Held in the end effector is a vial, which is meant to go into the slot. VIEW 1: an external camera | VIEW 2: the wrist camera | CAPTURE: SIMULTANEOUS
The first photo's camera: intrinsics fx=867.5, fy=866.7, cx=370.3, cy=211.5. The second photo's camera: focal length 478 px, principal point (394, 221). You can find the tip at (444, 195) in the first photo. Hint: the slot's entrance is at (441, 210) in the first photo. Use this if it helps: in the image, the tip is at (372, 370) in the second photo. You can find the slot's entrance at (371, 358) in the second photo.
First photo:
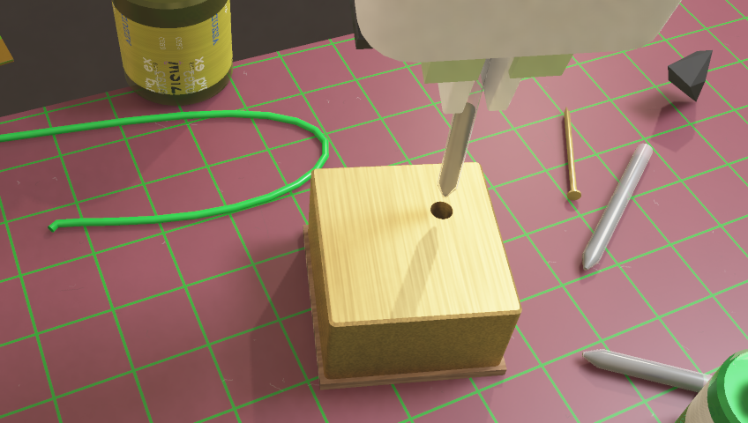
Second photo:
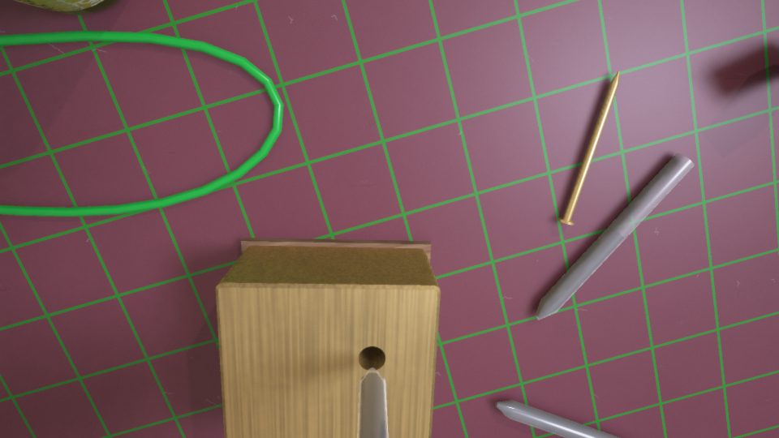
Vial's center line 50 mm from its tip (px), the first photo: (465, 110)
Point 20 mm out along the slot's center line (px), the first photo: (449, 178)
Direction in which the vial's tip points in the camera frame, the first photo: [-0.09, 0.61, 0.79]
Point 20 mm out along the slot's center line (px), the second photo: (372, 393)
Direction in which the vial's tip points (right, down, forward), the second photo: [-0.05, -0.27, 0.96]
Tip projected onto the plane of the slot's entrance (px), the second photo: (372, 356)
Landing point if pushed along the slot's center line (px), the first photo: (441, 209)

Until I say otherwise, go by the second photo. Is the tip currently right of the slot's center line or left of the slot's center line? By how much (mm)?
Right, 0.1 mm

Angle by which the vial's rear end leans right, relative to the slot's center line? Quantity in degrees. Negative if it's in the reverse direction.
-0.4

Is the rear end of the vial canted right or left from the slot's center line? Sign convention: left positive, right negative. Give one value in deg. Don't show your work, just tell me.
0.4
